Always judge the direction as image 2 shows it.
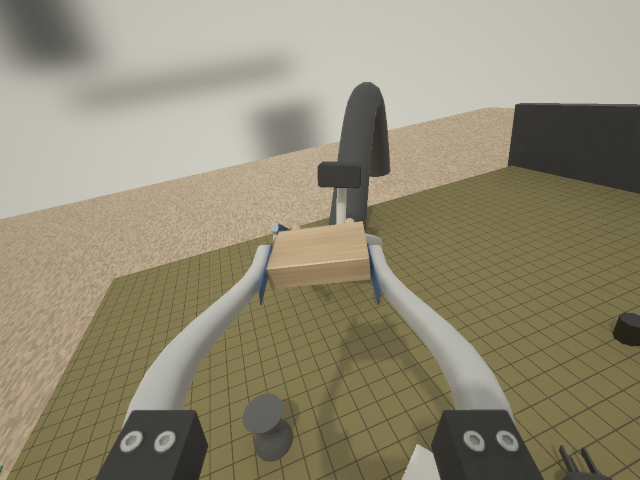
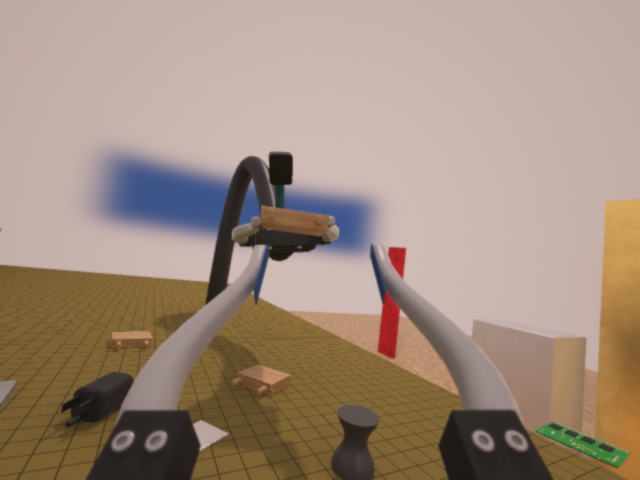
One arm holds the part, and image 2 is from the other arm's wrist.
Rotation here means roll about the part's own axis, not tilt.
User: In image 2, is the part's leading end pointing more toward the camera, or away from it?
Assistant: toward
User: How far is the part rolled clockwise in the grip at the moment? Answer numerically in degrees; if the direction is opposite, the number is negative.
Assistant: 9
